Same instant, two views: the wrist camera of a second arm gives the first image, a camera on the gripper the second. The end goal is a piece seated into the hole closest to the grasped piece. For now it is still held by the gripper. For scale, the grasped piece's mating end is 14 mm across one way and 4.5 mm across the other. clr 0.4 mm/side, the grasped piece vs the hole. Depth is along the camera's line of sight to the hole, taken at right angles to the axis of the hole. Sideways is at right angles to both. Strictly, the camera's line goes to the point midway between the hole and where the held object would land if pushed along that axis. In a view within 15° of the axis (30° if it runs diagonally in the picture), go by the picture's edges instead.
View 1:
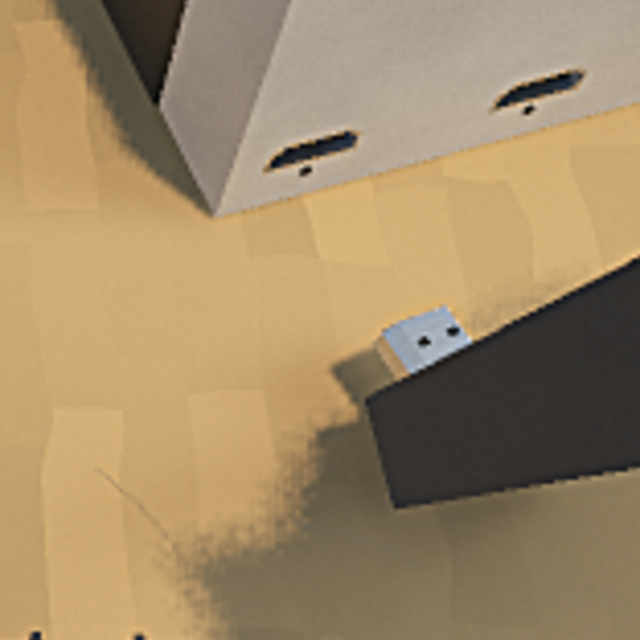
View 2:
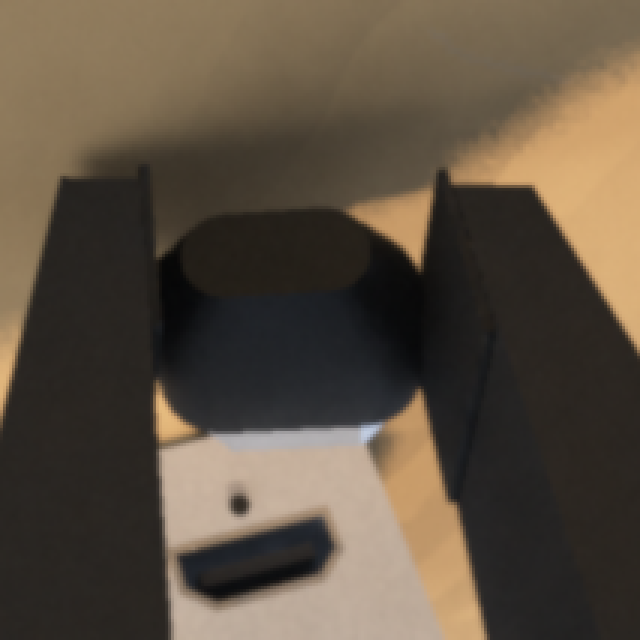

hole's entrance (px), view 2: (259,561)
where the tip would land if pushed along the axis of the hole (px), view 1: (317,149)
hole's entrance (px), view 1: (313,149)
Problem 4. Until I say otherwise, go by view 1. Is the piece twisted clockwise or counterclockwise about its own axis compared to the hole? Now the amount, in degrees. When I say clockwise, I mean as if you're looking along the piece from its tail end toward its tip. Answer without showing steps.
clockwise, 16 degrees
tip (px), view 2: (294,421)
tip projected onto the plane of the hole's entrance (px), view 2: (250,560)
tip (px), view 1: (412,321)
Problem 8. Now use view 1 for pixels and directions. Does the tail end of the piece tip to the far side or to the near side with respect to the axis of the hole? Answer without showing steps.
far side
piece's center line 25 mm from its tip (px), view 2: (276,266)
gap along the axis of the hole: 32.5 mm
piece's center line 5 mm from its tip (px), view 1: (432,348)
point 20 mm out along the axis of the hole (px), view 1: (371,252)
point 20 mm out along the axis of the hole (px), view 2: (285,482)
